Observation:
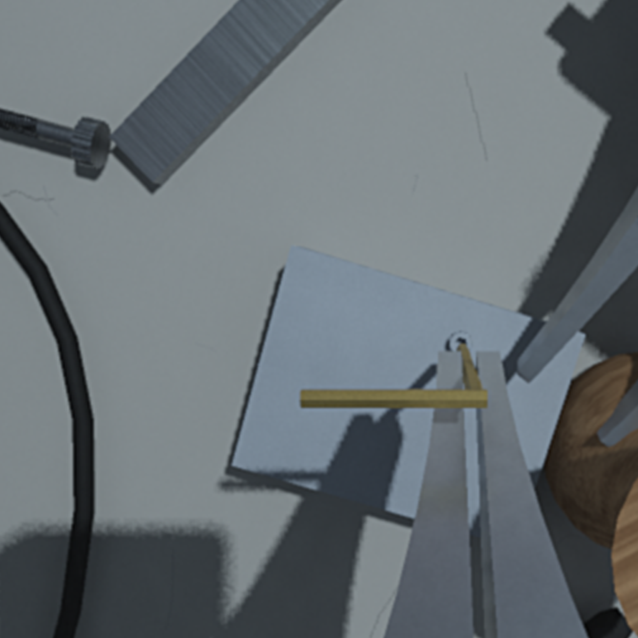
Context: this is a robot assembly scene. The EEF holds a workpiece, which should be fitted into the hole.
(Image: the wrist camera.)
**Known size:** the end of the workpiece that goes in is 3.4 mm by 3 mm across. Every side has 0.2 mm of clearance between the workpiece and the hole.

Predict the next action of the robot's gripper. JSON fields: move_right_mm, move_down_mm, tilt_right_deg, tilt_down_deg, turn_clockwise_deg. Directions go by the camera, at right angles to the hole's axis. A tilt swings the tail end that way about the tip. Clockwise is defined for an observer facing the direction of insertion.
{"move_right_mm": 0.0, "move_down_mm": 0.1, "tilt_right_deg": 0, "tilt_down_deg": 0, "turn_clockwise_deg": 17}
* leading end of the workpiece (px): (462, 349)
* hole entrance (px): (460, 343)
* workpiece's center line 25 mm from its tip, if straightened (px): (465, 359)
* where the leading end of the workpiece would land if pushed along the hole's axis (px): (460, 343)
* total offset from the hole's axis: 0.1 mm
